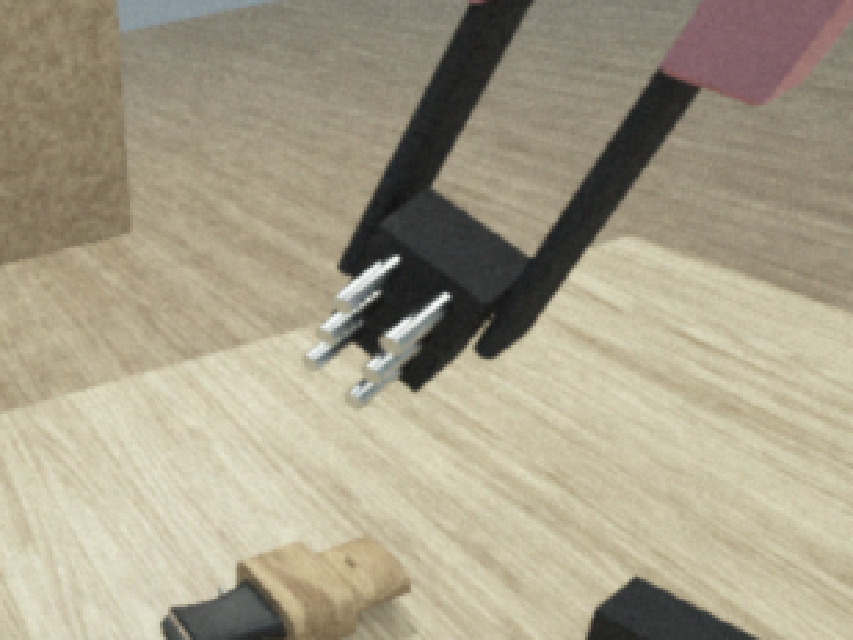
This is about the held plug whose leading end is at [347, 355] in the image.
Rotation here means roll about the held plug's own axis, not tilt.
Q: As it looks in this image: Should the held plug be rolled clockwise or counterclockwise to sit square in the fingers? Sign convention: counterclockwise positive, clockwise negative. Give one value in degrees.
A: 8
